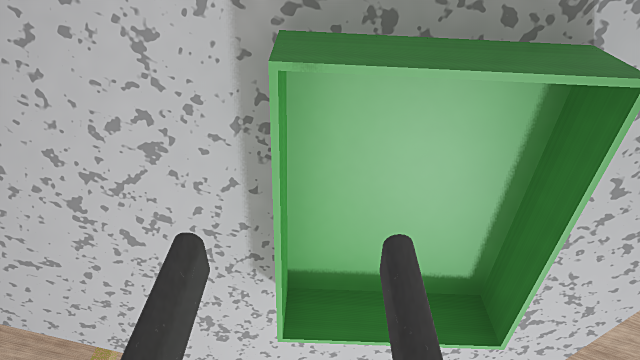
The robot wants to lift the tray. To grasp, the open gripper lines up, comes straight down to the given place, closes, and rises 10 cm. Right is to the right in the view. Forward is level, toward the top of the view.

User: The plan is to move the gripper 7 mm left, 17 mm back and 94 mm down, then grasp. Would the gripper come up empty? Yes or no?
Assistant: No

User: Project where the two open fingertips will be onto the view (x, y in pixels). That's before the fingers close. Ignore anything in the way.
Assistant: (239, 153) and (346, 154)

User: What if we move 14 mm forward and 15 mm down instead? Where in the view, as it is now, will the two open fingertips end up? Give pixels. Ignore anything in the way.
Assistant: (212, 196) and (379, 198)

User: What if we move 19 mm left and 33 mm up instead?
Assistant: (114, 336) and (327, 338)

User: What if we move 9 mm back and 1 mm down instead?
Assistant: (213, 268) and (377, 270)

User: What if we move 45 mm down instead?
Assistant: (232, 179) and (368, 180)

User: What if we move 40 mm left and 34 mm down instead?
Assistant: (133, 193) and (276, 194)

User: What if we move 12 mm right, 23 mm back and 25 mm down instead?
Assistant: (258, 248) and (396, 249)

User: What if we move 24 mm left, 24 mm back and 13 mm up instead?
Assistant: (145, 325) and (312, 326)
